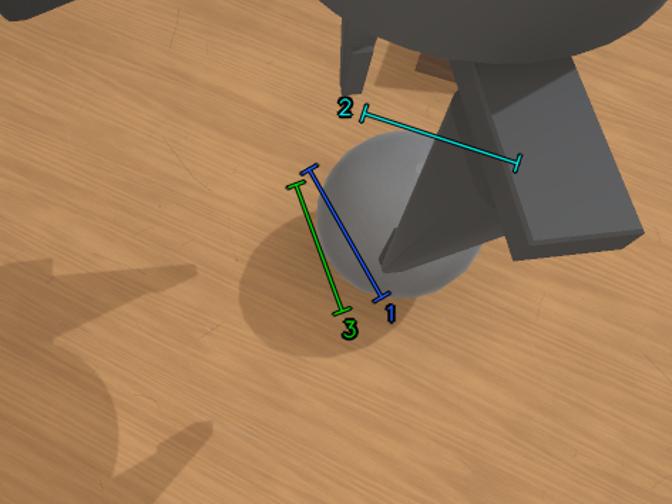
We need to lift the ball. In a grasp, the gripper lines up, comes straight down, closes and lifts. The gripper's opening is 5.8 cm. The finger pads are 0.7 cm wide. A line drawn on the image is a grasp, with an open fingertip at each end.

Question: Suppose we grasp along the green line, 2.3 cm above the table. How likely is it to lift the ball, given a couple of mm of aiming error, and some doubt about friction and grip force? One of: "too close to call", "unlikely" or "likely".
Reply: unlikely
